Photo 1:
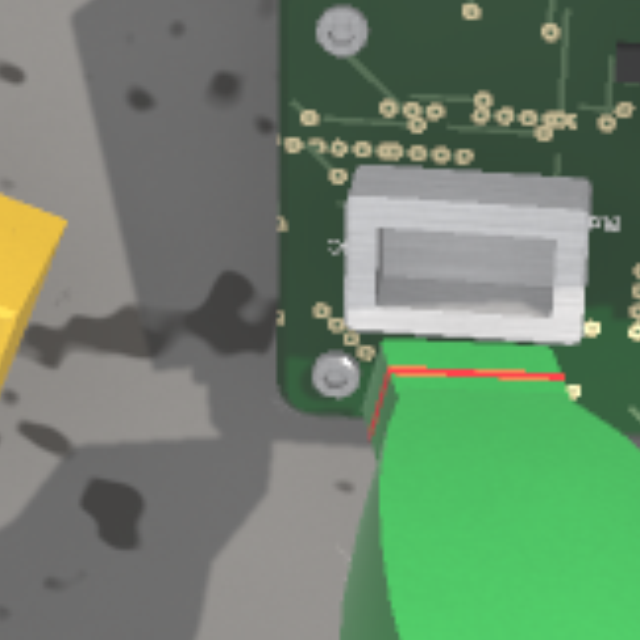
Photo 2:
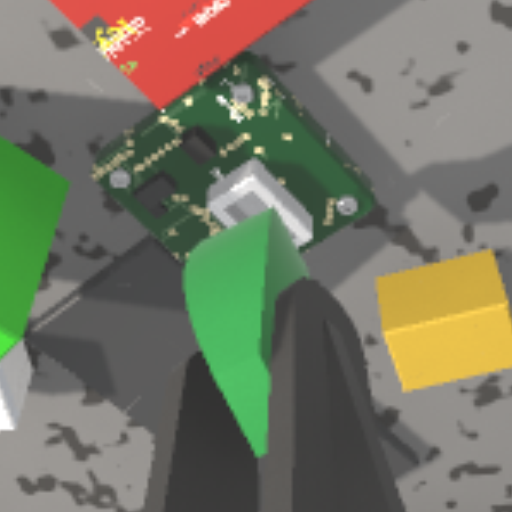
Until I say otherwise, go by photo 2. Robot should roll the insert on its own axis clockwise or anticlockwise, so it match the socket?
anticlockwise
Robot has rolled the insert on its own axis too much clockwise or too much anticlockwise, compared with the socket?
clockwise
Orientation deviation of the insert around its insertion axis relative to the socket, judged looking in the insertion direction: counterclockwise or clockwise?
clockwise
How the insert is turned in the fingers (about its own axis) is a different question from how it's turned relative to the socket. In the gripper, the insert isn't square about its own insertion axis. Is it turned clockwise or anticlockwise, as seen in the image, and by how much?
clockwise, 13.5°
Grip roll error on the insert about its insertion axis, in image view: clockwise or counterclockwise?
clockwise
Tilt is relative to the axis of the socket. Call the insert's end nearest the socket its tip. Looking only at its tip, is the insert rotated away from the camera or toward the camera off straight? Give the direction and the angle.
Away from the camera, 20.4°
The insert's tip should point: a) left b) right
a
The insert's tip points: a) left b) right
b
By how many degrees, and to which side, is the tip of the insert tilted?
2.3° to the right
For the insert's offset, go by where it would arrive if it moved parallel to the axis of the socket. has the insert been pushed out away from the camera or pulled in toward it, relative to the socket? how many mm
pulled in toward the camera, 2.6 mm
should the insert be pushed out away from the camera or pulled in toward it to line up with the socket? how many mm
pushed out away from the camera, 2.6 mm
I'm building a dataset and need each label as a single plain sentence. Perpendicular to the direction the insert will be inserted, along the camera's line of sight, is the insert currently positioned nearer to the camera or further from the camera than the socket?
It is positioned nearer to the camera.
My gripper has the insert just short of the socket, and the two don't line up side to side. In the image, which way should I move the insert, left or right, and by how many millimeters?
Left, 3.0 mm
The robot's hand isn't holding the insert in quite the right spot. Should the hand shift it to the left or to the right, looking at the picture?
It should shift it to the left.
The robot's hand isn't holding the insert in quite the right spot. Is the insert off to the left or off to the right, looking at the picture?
It's off to the right.
